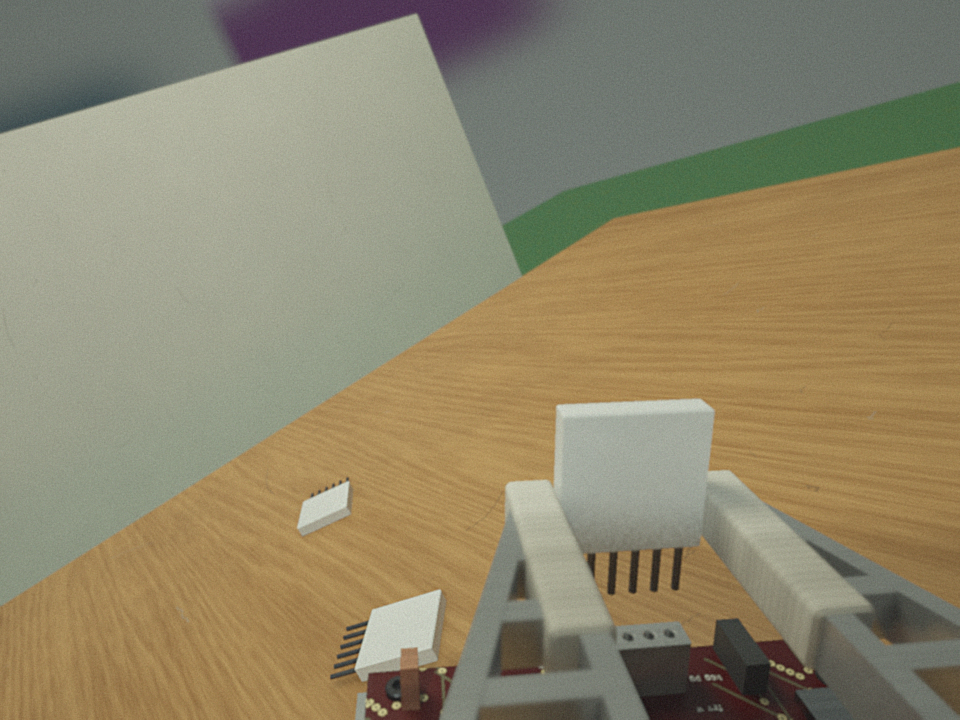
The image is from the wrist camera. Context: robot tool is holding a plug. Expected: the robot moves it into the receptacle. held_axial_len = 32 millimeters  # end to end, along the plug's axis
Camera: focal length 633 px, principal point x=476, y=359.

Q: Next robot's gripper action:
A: It's lined up and straight, so guide it straight in.
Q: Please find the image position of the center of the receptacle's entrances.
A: x=618, y=637
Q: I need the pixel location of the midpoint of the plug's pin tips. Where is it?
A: x=621, y=591
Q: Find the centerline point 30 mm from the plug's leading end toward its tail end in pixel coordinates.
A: x=634, y=416
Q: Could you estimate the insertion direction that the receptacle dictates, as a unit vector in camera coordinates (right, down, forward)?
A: [0.01, 0.96, 0.29]
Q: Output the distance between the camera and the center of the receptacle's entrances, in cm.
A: 11.5 cm
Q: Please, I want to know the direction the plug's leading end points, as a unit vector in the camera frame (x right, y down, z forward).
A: [0.01, 0.96, 0.29]
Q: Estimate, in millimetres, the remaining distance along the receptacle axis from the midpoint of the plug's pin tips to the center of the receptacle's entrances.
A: 8.8 mm
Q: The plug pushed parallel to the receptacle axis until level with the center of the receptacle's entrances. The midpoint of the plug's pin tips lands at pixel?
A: x=618, y=637
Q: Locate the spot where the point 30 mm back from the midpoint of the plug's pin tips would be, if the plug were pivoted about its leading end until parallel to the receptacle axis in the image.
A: x=634, y=416
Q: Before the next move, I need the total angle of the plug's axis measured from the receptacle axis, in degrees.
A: 0°
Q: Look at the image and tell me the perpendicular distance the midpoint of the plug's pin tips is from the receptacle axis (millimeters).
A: 0.0 mm
